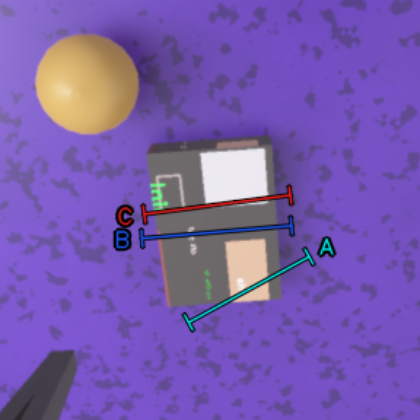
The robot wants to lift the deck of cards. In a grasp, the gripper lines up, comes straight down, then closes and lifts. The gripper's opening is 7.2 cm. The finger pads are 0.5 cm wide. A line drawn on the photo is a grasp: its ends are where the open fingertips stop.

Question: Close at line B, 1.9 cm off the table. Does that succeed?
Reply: No
